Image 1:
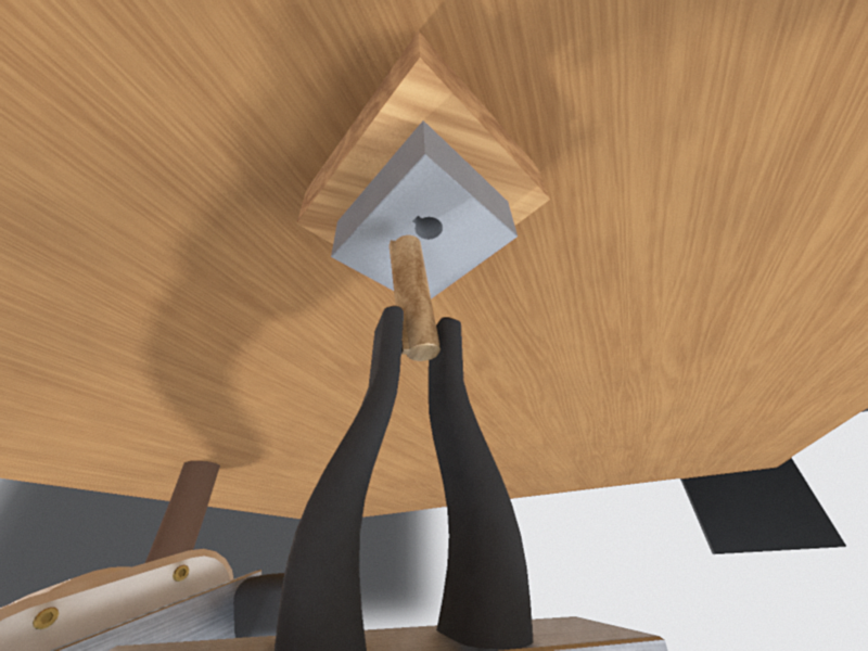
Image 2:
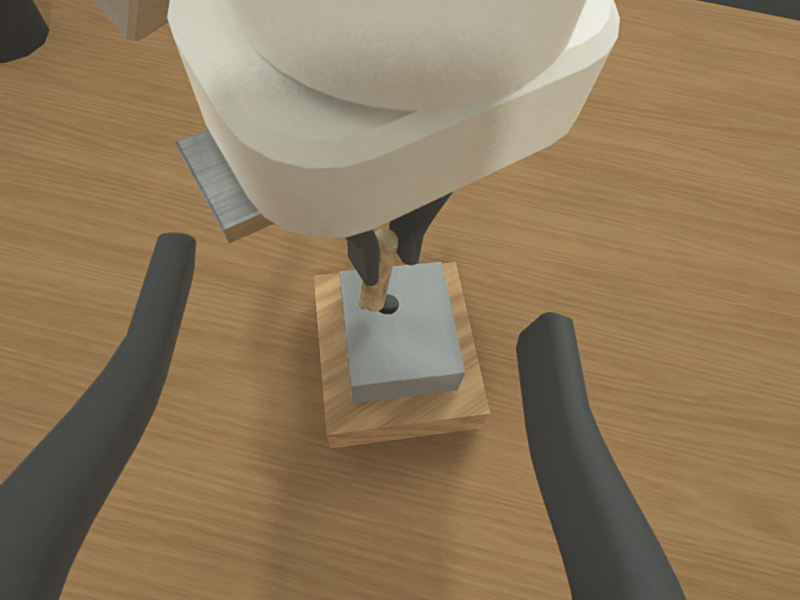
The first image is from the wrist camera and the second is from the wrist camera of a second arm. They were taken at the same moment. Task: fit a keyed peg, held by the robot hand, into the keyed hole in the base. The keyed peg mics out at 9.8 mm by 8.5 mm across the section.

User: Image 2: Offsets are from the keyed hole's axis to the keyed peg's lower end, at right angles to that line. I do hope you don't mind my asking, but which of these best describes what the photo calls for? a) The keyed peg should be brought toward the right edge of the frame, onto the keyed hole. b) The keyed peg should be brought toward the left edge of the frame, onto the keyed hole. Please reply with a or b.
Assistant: a
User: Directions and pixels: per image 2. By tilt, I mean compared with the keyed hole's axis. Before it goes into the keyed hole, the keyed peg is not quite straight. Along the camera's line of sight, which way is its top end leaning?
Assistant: Away from the camera
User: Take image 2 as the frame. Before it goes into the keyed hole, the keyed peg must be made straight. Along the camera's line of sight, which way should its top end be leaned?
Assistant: Toward the camera
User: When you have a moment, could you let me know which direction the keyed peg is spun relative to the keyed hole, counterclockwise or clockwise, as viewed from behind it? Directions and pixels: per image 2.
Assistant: Counterclockwise
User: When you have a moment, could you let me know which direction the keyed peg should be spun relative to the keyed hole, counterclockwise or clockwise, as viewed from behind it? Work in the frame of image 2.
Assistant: Clockwise
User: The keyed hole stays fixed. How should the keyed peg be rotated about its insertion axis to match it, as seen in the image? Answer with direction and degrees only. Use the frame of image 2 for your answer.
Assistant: clockwise 23 degrees
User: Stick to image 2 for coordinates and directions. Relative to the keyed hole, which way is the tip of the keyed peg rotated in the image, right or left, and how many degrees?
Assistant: Left, 5 degrees
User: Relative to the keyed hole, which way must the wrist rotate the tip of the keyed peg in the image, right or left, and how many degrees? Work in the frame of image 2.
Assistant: Right, 5 degrees
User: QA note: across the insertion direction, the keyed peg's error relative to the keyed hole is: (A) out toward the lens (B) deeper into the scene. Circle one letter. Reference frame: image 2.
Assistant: A
